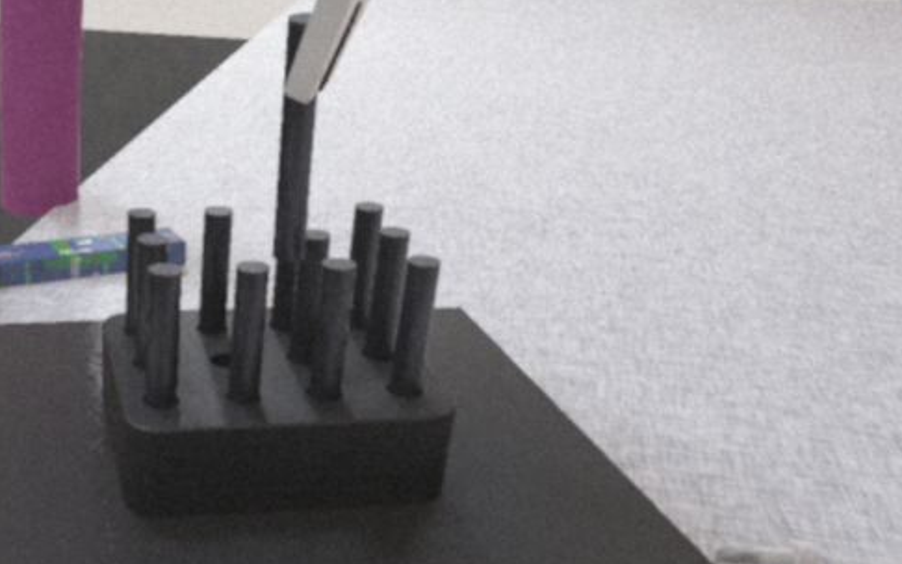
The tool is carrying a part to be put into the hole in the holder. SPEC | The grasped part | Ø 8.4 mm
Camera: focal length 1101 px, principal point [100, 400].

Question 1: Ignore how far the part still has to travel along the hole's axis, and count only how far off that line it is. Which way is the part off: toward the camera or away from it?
Toward the camera, 4 mm.
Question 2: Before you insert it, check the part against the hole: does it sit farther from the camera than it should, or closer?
Closer
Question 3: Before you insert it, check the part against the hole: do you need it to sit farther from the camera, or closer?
Farther
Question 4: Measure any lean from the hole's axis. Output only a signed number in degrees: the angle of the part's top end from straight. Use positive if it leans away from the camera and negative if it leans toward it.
-8
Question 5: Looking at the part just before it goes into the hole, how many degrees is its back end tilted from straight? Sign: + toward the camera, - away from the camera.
+8°
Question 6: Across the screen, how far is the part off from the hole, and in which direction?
14 mm to the right
